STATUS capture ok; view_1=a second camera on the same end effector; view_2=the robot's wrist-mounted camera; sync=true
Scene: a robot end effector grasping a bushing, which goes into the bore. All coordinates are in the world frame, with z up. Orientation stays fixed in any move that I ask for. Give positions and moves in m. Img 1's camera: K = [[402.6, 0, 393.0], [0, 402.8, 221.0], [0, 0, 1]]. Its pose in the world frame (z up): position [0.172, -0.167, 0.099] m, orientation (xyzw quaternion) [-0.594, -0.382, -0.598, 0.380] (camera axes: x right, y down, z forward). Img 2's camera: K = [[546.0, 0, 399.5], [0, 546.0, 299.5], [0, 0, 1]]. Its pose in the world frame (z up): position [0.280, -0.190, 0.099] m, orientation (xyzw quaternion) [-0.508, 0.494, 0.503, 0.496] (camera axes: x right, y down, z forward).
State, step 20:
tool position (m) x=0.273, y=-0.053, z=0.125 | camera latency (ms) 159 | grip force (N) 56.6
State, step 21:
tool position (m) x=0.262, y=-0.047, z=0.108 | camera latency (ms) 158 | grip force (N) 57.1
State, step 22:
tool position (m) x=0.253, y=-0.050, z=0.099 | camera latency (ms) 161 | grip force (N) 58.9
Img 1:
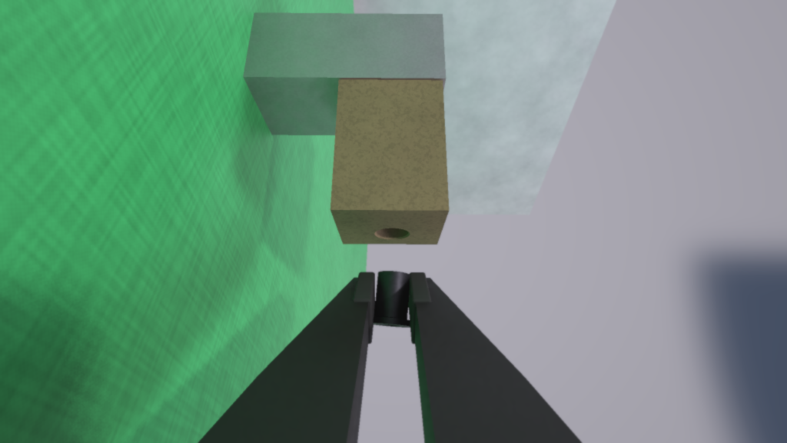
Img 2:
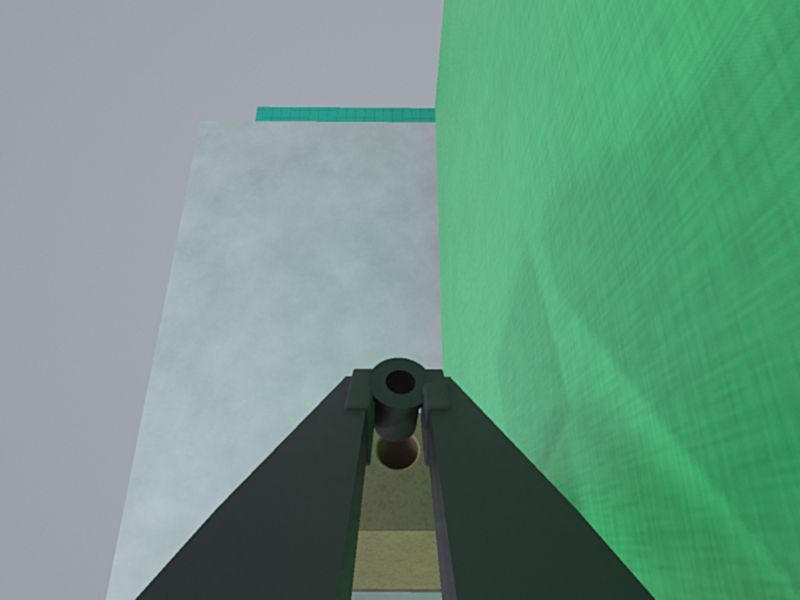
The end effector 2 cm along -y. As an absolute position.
x=0.253, y=-0.070, z=0.099
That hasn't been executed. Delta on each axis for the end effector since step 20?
x=-0.020, y=0.003, z=-0.026
